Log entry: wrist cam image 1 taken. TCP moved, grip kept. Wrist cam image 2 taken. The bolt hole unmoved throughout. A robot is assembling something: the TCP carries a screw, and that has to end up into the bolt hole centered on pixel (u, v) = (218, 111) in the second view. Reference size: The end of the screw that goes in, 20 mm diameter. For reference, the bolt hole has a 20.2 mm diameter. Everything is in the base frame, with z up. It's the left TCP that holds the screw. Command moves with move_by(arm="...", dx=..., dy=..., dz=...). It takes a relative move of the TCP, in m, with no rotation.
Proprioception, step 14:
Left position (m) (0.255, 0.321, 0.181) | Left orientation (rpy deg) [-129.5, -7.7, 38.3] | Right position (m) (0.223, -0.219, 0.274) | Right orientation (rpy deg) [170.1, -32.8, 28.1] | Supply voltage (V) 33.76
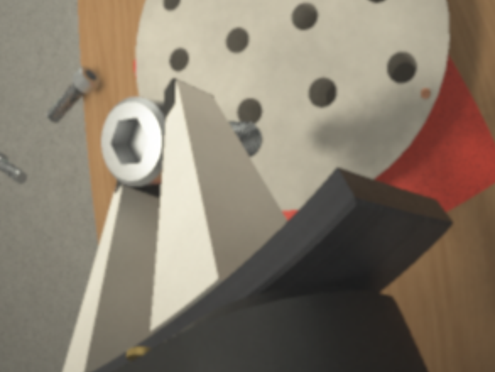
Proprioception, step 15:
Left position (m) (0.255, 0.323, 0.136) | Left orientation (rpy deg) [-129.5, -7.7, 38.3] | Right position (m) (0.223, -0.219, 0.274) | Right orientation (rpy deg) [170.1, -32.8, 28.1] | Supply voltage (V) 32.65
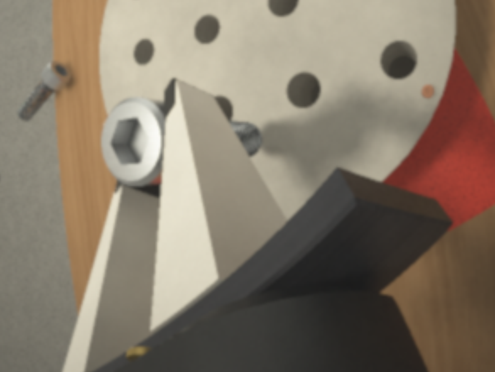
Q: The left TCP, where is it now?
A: (0.255, 0.323, 0.136)

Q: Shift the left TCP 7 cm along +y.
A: move_by(arm="left", dx=0.000, dy=0.070, dz=0.000)

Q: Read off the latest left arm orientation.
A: [-129.5, -7.7, 38.3]
